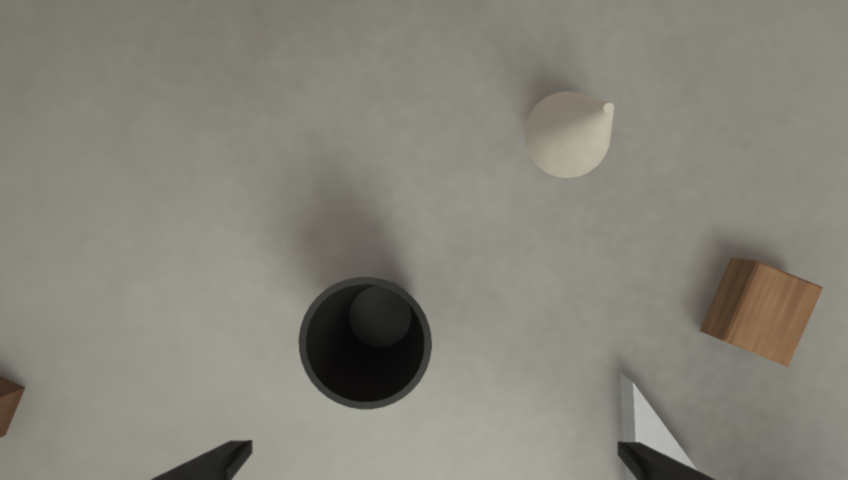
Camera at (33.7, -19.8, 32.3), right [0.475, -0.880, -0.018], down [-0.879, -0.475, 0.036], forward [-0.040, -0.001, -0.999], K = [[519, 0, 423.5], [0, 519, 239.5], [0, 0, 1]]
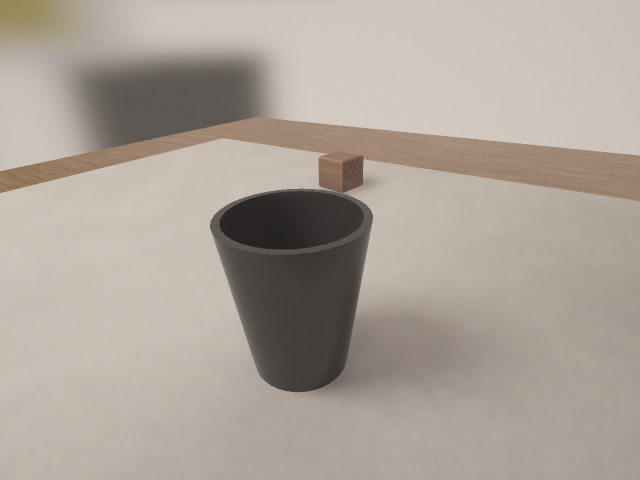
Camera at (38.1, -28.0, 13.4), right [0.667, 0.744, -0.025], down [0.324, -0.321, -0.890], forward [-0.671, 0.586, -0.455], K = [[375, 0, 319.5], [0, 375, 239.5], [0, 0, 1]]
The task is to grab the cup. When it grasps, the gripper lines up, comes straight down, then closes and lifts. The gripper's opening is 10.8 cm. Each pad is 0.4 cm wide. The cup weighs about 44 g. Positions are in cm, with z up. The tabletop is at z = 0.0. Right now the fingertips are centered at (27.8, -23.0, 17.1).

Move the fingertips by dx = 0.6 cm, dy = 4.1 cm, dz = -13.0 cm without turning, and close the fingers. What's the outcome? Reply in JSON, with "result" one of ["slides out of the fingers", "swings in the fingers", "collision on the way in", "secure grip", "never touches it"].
{"result": "secure grip"}

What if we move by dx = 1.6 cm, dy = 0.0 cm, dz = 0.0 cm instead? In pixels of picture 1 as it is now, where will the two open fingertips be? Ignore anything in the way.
(278, 398) and (644, 399)

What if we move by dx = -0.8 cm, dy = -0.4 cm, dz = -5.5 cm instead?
(299, 409) and (567, 411)

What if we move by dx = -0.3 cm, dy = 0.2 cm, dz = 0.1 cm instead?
(240, 452) and (607, 454)

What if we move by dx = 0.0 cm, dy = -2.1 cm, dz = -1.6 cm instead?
(324, 455) and (655, 457)

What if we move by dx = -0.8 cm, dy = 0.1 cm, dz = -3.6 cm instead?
(274, 421) and (568, 422)

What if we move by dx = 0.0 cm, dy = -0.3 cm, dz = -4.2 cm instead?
(298, 402) and (585, 403)
